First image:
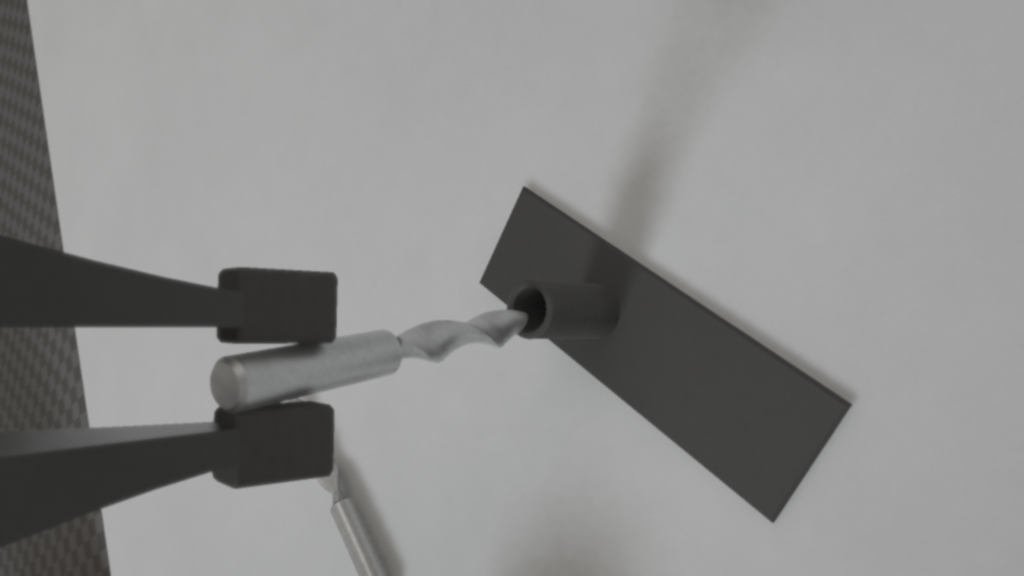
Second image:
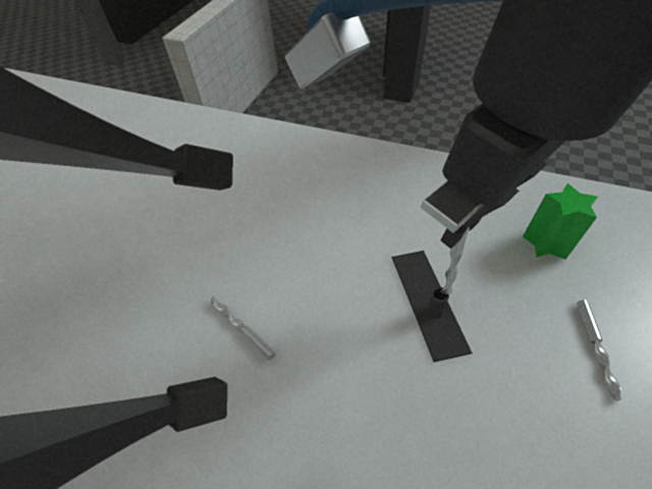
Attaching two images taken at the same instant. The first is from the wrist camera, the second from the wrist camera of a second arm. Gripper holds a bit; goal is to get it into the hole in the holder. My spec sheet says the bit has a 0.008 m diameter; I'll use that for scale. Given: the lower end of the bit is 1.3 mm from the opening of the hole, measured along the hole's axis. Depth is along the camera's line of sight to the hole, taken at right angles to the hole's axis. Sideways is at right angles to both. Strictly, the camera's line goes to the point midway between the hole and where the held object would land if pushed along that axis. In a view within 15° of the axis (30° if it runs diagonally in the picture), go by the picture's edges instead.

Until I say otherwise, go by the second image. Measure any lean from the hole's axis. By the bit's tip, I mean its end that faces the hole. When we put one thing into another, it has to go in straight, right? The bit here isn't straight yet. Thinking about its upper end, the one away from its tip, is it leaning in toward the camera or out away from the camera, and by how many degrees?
Out away from the camera, 9 degrees.
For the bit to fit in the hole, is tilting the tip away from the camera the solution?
Yes
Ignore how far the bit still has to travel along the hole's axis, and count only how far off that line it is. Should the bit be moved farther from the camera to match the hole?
No
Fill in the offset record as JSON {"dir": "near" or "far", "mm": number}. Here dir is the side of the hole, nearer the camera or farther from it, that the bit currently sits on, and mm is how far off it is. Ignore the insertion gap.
{"dir": "far", "mm": 3}
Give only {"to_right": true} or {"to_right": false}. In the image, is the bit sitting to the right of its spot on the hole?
{"to_right": true}
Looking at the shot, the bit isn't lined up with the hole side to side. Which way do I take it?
Left
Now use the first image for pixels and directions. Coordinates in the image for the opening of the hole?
[528, 309]
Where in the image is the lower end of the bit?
[514, 325]
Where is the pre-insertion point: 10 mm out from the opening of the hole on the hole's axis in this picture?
[496, 308]
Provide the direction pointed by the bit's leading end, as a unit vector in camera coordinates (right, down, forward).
[0.55, -0.07, 0.83]
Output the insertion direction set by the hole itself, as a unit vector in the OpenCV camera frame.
[0.65, 0.04, 0.76]
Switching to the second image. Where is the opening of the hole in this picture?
[440, 293]
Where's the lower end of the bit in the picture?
[446, 292]
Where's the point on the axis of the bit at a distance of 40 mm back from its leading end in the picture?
[456, 251]
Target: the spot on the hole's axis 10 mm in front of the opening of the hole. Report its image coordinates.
[442, 286]
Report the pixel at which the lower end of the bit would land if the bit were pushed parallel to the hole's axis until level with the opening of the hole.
[446, 293]
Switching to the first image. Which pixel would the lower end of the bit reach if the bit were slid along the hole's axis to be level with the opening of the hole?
[519, 325]
